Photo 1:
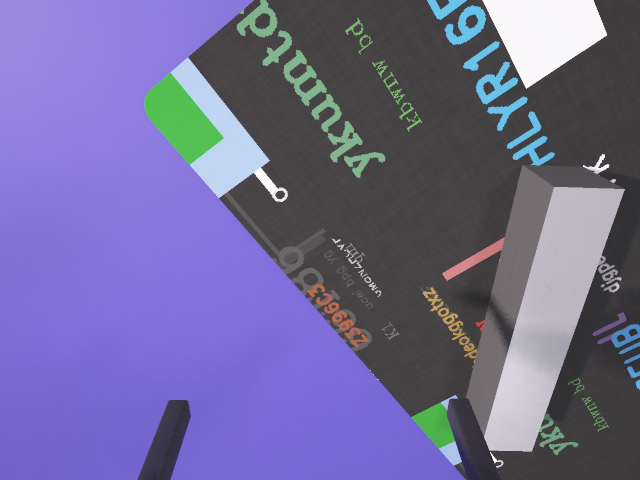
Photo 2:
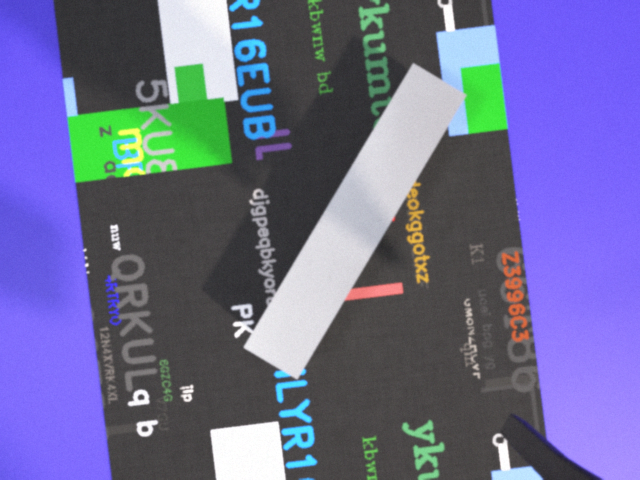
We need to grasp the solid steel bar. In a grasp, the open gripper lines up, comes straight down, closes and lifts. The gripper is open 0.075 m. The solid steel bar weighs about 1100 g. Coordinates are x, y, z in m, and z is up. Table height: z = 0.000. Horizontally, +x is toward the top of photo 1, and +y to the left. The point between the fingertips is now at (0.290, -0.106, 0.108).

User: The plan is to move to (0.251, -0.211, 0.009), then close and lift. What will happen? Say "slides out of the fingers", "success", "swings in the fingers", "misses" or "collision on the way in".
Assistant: success
